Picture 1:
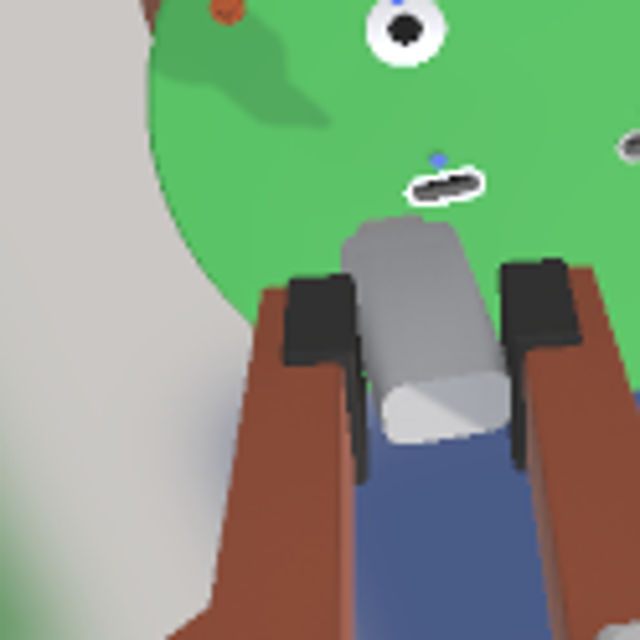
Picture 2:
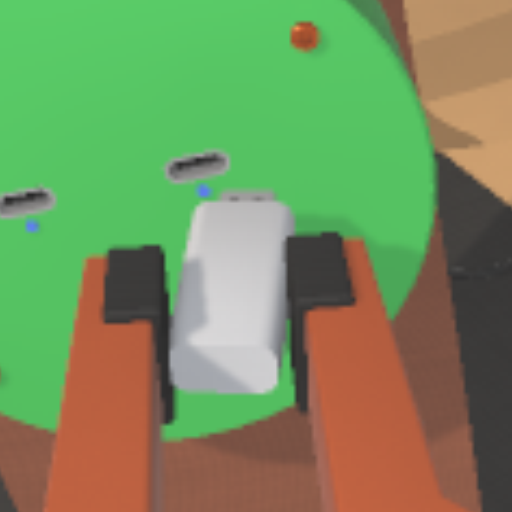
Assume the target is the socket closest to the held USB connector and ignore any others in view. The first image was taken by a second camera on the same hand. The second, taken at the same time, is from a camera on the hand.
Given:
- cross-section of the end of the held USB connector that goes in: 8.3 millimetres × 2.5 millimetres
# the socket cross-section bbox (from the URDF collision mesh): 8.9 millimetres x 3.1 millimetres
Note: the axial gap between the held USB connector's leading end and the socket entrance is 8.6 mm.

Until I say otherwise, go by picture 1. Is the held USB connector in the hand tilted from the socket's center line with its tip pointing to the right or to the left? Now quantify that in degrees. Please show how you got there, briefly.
Tip at (390,225)
30 mm back along its center line: (434,365)
If it were straight, that would be at (395,375)
The difference has a component of 39.4 px to the right
At about 9.44 px/mm, that's 39.4 / 9.44 = 4.2 mm
Its back end leans asin(4.2 / 30) = 8° that way, so its tip points to the left
Final answer: left, 8 degrees
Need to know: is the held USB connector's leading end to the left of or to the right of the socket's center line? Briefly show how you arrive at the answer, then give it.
Tip at (390,225), socket at (445,187)
Gap along the axis ≈ 8.6 mm
Pushed straight in, it lands at (389,188)
Its miss has a component of 56.7 px to the left
Scale that way ≈ 7.78 px/mm
Offset = 56.7 / 7.78 = 7.3 mm
Final answer: left
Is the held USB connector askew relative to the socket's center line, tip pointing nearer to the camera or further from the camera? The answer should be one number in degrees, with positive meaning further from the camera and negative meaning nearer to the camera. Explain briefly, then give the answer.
Tip at (390,225)
30 mm back along its center line: (434,365)
If it were straight, that would be at (395,375)
The difference has a component of 5.8 px nearer to the camera
At about 7.35 px/mm, that's 5.8 / 7.35 = 0.8 mm
Its back end leans asin(0.8 / 30) = 2° that way, so its tip points further from the camera
Final answer: 2
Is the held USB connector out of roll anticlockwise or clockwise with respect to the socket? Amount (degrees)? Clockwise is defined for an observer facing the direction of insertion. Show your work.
Across its tip, its midline runs from (357,229) to (422,220)
Matched to the socket, that would run from (358,234) to (422,215)
So it's rolled about 9° clockwise
Final answer: clockwise, 9 degrees
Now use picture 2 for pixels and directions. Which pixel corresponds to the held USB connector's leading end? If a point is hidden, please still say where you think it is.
(248,196)
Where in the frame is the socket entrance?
(197,166)
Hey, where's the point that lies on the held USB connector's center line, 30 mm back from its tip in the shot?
(228,328)
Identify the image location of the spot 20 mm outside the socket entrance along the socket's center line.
(200,241)
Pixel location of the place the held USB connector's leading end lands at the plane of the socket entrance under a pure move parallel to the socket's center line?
(244,165)
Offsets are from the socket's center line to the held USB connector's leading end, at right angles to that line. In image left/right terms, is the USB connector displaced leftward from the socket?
No
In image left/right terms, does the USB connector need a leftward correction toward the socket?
Yes
